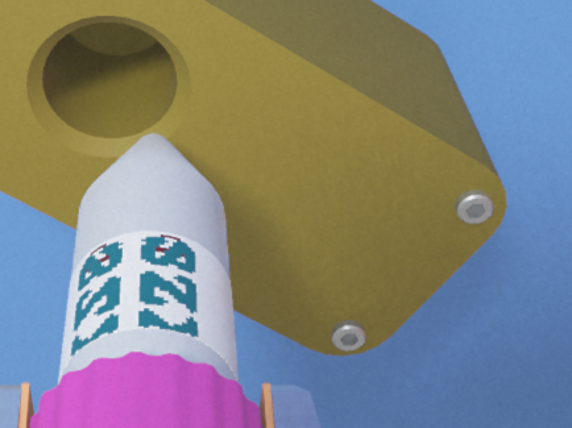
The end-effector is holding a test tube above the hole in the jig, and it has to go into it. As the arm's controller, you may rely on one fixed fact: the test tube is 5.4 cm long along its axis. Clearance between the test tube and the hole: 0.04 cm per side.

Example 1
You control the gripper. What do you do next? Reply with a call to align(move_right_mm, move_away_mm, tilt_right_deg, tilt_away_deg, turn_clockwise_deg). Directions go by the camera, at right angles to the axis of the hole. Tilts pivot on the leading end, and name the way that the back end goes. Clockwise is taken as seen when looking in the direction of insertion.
align(-5.8, -4.2, 0, 0, 0)
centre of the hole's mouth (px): (109, 89)
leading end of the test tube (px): (153, 147)
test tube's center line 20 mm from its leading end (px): (151, 253)
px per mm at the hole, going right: 8.1
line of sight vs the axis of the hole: 31°
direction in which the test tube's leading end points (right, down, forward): [0.02, -0.47, 0.88]
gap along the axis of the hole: 6.1 mm
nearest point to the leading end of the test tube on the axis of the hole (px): (106, 115)
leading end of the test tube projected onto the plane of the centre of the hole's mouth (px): (153, 120)
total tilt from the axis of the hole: 0°
